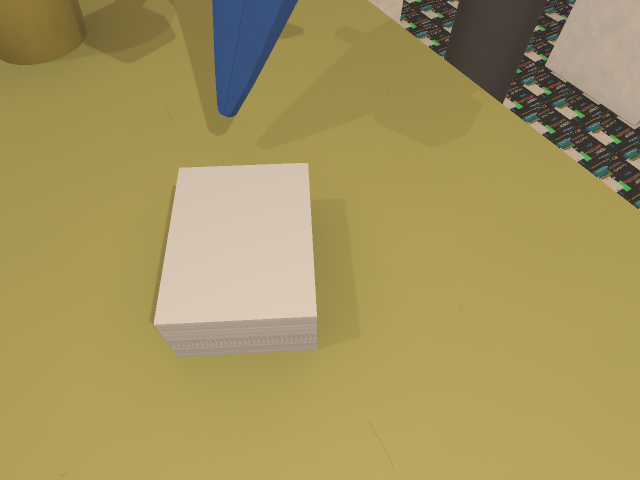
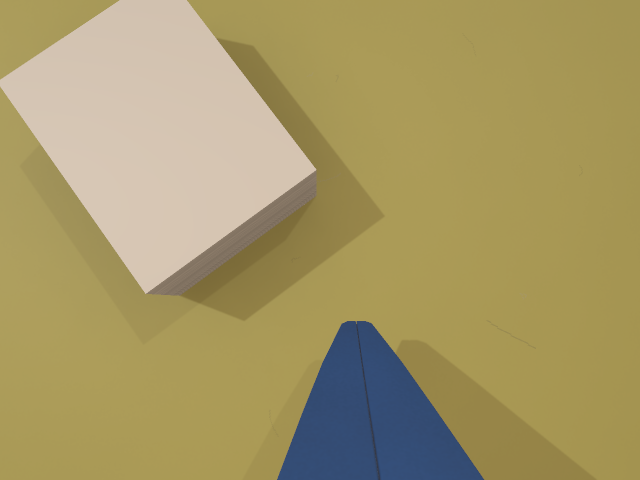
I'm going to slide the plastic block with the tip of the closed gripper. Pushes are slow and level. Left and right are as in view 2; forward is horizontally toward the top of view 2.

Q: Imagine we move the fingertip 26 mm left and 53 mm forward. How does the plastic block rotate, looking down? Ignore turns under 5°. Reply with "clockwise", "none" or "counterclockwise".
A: counterclockwise
